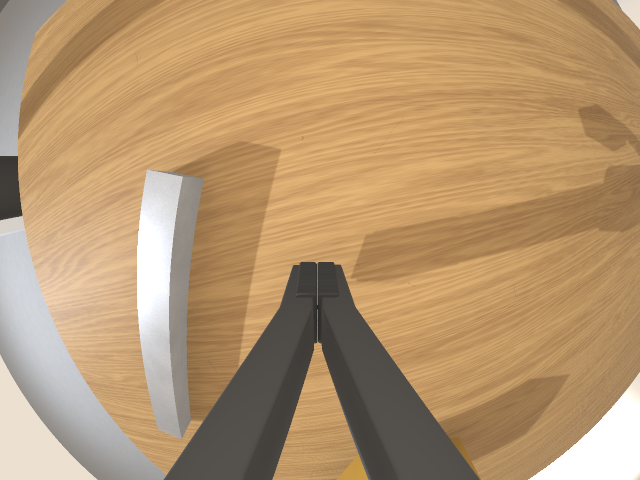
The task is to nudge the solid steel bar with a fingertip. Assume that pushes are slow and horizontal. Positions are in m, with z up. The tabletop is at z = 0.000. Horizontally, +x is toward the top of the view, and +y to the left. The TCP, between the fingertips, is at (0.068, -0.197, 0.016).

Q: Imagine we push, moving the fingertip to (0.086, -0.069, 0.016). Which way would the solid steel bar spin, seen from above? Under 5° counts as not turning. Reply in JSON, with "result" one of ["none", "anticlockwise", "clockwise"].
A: {"result": "anticlockwise"}

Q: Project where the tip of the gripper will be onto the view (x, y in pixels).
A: (94, 244)

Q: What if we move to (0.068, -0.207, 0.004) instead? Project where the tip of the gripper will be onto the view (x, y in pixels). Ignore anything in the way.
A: (337, 276)

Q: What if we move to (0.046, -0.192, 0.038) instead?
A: (306, 357)

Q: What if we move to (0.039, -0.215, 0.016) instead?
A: (354, 341)

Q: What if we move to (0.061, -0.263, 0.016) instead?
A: (451, 293)
